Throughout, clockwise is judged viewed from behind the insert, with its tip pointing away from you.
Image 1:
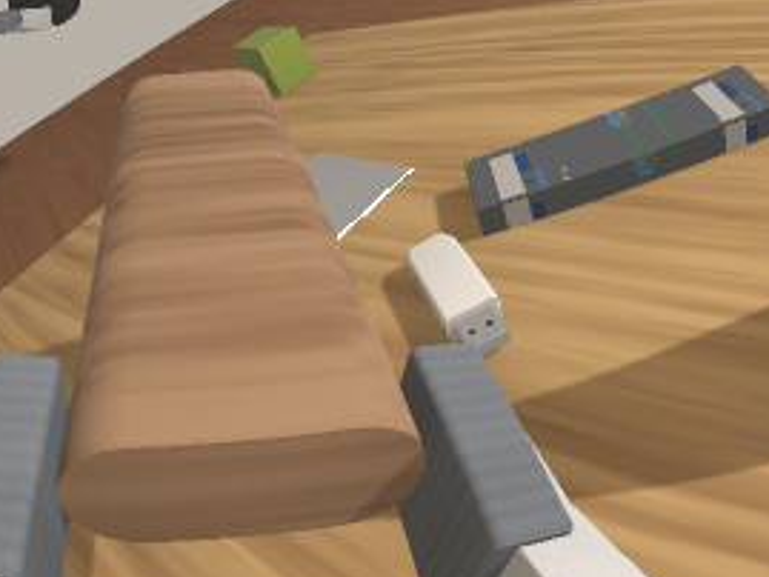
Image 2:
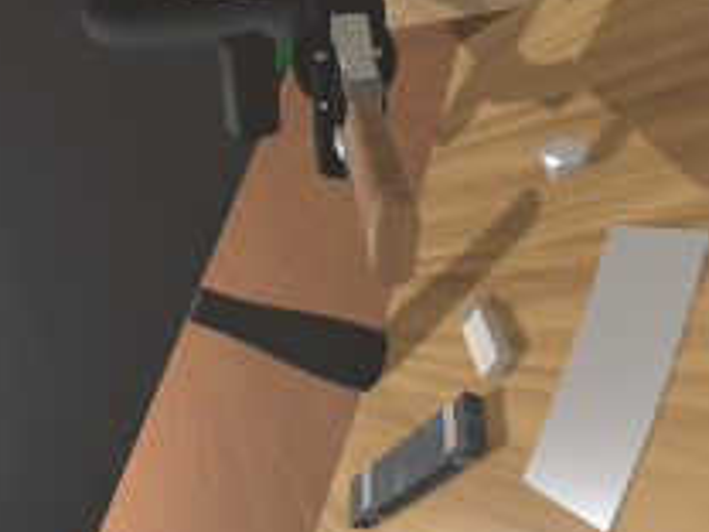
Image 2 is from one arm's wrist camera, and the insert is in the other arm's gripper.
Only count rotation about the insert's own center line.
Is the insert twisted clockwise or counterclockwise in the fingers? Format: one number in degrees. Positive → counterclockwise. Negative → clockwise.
+4.5
